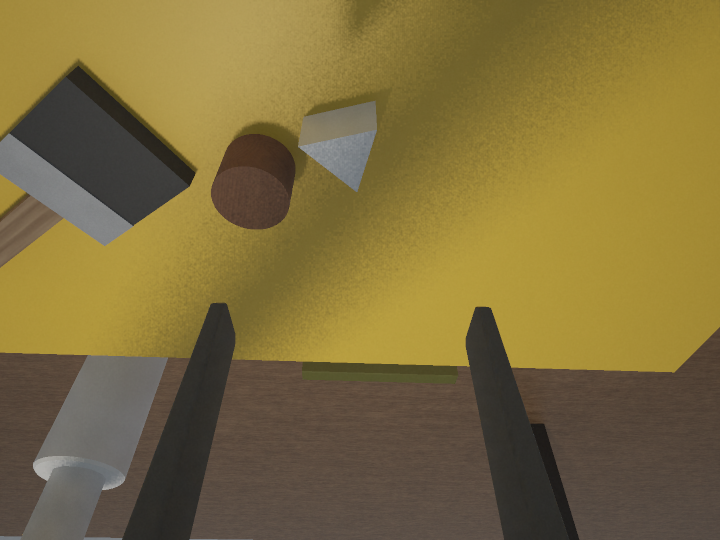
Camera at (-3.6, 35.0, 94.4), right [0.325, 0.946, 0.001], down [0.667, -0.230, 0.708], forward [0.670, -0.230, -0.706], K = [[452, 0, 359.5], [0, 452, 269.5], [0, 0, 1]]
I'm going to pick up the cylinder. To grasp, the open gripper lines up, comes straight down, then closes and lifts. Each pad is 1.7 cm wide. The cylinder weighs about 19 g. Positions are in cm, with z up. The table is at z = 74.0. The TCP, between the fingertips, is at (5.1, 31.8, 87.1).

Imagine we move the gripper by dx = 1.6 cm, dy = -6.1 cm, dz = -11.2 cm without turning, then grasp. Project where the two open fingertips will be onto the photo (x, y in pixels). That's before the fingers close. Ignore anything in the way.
(183, 184) and (310, 186)

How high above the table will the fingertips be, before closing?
1.9 cm

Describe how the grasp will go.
It's held firmly, and lifts cleanly.

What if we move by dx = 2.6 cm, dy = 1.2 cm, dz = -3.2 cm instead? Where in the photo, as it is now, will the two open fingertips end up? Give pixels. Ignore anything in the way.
(321, 284) and (502, 286)

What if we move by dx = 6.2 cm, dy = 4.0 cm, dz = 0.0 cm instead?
(435, 406) and (621, 408)

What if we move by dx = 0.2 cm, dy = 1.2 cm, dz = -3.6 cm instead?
(293, 225) and (490, 229)

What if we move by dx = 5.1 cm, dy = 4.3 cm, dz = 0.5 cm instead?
(440, 403) and (641, 405)
